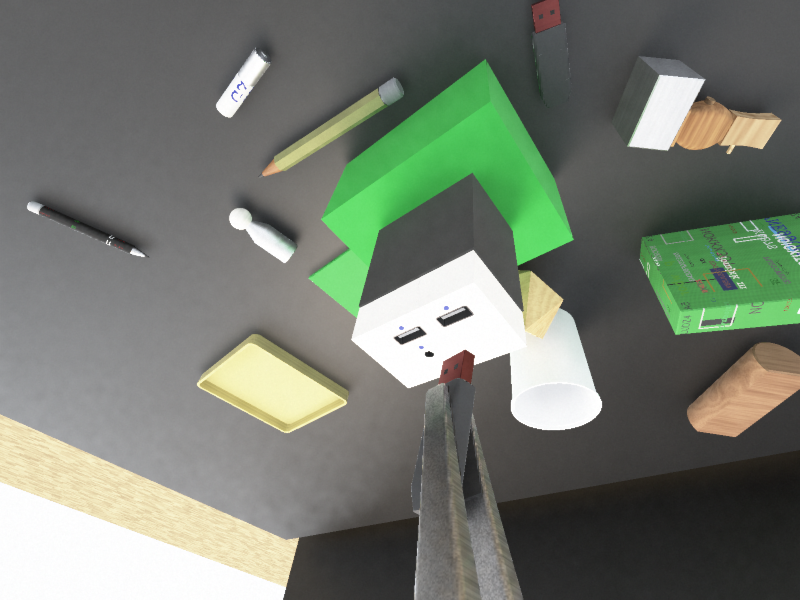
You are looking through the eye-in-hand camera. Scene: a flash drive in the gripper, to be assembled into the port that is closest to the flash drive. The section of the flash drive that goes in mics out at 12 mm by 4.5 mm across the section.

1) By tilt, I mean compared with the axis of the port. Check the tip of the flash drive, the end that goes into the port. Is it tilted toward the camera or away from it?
Toward the camera
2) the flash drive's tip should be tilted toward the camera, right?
no
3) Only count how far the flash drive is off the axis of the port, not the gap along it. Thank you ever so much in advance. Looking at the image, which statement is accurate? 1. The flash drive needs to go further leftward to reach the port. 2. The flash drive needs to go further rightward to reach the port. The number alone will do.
1
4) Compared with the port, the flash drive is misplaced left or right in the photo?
Right
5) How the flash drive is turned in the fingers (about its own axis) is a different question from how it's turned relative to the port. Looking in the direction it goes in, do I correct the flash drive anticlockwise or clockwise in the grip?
clockwise
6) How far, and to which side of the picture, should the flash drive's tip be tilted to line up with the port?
7° to the left
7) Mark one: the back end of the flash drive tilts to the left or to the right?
left
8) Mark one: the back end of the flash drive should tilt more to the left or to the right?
right
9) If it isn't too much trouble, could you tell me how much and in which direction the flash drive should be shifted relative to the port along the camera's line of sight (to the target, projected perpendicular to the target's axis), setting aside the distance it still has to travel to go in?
3 mm toward the camera
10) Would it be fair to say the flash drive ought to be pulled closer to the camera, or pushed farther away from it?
pulled
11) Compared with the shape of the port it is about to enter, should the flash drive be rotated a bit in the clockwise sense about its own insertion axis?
Yes
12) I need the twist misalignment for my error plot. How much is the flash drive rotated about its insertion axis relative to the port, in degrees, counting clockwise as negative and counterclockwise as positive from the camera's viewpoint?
17°
